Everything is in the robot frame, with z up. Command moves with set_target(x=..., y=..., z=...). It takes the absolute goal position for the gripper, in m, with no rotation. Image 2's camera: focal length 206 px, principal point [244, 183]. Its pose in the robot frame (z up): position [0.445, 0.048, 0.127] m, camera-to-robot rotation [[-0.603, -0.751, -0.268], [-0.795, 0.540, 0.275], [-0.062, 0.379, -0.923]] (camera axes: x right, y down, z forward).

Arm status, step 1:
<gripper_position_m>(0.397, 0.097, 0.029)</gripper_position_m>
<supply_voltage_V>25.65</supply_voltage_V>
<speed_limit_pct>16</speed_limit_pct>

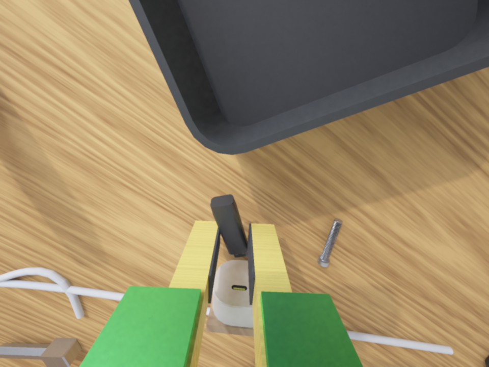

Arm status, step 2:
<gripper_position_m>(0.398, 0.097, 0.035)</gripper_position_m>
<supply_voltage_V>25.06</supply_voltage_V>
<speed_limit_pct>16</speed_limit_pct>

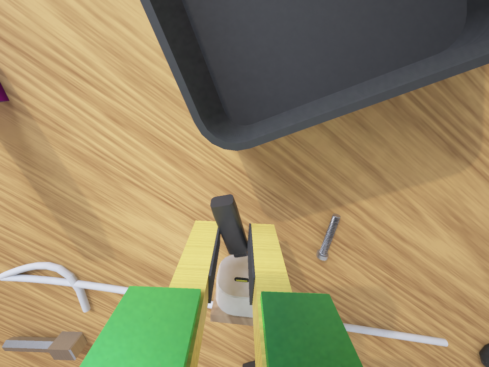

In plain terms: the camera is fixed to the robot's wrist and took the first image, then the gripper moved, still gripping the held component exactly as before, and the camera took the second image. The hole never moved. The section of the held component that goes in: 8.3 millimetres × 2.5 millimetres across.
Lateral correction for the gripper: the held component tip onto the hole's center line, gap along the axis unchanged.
set_target(x=0.397, y=0.096, z=0.038)
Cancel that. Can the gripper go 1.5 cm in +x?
set_target(x=0.413, y=0.097, z=0.035)
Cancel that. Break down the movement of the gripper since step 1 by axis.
(0.001, 0.000, 0.006)
